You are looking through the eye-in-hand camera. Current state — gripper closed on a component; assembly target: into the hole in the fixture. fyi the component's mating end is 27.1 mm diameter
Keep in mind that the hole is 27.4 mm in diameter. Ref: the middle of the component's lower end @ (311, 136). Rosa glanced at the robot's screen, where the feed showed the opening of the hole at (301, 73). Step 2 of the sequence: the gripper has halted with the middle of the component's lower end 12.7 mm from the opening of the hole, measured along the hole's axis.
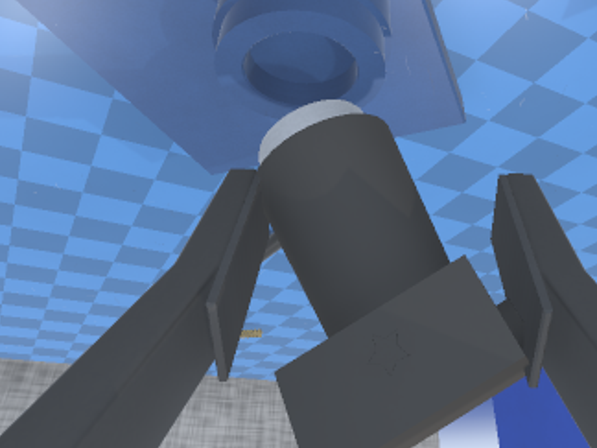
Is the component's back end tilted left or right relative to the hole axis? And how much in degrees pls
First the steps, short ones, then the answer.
Leading end at (311, 136)
50 mm back along its center line: (410, 341)
If it were straight, that would be at (297, 370)
The difference has a component of 111.7 px right
At about 5.44 px/mm, that's 111.7 / 5.44 = 20.5 mm
Its back end leans asin(20.5 / 50) = 24° that way, so its leading end points left
=> Right, 24 degrees
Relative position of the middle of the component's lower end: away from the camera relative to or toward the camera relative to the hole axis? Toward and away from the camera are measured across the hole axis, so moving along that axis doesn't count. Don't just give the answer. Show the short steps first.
Leading end at (311, 136), hole at (301, 73)
Gap along the axis ≈ 12.7 mm
Pushed straight in, it lands at (314, 95)
Its miss has a component of 20.9 px away from the camera
Scale that way ≈ 2.55 px/mm
Offset = 20.9 / 2.55 = 8.2 mm
=> Away
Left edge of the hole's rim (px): (243, 69)
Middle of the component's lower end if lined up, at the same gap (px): (297, 115)
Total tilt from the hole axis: 24 degrees
